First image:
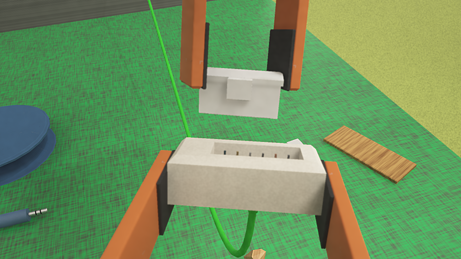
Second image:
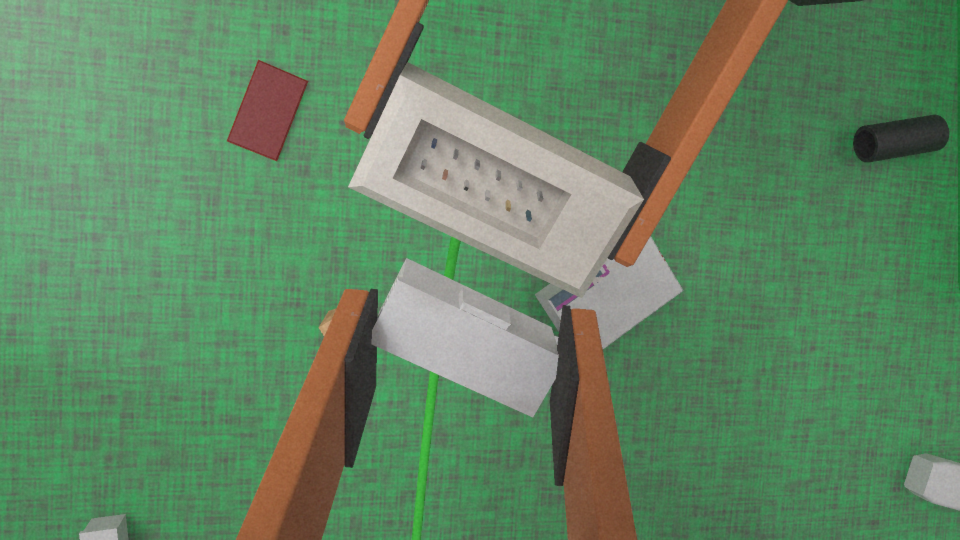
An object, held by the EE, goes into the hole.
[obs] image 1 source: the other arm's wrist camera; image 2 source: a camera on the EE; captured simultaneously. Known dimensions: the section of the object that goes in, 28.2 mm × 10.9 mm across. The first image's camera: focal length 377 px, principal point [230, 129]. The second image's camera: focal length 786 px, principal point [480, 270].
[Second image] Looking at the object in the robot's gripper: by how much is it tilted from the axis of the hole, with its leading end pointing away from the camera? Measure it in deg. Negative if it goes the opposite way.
6.8
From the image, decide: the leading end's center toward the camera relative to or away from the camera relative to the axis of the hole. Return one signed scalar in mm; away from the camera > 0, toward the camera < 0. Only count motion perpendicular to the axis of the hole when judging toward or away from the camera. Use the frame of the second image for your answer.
22
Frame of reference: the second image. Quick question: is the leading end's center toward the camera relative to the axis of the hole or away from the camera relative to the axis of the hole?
Away
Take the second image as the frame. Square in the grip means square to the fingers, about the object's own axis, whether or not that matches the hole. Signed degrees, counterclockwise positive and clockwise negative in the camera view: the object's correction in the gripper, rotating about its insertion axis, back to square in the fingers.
22.7°
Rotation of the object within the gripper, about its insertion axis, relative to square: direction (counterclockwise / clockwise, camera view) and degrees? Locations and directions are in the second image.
clockwise, 22.7°
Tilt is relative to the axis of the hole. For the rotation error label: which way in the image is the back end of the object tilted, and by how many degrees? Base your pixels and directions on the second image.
Right, 2.0°
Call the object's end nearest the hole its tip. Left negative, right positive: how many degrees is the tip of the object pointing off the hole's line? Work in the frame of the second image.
-2.0°
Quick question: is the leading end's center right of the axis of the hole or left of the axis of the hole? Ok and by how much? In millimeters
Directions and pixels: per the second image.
Left, 2 mm
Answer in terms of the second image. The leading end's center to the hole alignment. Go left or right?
Right
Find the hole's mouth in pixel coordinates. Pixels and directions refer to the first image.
[256, 150]
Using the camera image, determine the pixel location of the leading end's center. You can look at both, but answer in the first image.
[238, 111]
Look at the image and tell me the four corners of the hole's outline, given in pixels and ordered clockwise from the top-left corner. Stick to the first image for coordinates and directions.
[214, 142], [300, 147], [304, 159], [210, 153]
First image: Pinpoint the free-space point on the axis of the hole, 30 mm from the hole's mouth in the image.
[262, 56]
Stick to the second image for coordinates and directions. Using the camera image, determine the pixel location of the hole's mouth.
[482, 186]
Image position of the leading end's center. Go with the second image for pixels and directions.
[465, 318]
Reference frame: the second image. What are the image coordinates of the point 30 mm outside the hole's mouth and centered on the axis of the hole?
[482, 252]
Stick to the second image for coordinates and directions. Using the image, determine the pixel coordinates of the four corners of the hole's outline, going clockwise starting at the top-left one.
[421, 118], [571, 194], [539, 249], [392, 178]
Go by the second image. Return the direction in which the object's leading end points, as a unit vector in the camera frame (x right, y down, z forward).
[-0.04, -0.29, 0.96]
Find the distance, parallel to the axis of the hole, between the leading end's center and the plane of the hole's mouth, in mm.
8 mm
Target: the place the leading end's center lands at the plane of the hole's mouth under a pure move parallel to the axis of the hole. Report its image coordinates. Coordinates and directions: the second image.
[466, 299]
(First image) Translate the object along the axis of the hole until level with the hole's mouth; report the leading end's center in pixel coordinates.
[237, 131]
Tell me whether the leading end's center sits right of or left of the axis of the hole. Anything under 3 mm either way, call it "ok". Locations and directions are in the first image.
Left
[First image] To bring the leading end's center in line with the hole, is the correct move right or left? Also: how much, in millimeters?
Right, 7 mm
